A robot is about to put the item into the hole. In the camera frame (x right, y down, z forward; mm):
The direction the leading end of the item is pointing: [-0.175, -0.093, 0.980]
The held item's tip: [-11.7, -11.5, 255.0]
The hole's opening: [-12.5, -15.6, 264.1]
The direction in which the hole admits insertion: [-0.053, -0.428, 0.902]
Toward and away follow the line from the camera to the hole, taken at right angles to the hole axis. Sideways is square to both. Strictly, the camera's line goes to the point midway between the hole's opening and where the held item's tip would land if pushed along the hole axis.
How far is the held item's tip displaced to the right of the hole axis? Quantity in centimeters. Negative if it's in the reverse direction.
0.02
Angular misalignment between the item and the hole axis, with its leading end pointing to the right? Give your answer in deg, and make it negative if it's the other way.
-7
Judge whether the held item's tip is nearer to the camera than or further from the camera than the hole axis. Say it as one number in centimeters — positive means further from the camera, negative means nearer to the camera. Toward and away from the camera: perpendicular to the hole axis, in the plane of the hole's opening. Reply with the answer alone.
-0.02
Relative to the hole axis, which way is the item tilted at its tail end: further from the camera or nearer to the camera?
nearer
